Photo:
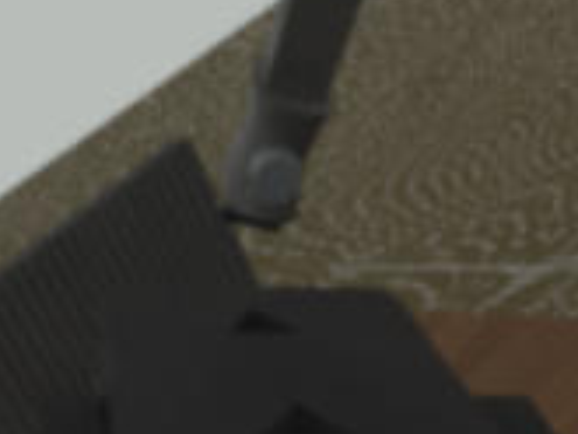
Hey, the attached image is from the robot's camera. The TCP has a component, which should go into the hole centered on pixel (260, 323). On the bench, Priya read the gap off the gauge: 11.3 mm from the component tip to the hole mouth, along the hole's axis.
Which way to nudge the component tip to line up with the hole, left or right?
right
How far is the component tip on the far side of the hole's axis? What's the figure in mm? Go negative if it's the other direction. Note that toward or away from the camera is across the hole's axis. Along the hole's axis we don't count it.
10.0
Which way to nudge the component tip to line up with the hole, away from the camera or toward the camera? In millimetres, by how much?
toward, 10.0 mm
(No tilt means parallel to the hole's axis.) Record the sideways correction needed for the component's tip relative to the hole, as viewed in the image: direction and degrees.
Right, 12°
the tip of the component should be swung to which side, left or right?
right
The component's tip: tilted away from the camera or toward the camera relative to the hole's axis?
away
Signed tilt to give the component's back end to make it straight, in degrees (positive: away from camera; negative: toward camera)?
+7°
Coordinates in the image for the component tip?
(248, 219)
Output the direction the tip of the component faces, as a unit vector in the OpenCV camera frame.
[-0.19, 0.84, 0.51]
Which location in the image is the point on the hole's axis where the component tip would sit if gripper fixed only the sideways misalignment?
(267, 243)
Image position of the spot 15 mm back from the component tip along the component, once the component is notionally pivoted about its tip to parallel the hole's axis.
(256, 113)
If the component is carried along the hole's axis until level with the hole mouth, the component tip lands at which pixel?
(243, 295)
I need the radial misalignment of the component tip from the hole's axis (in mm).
10.4 mm
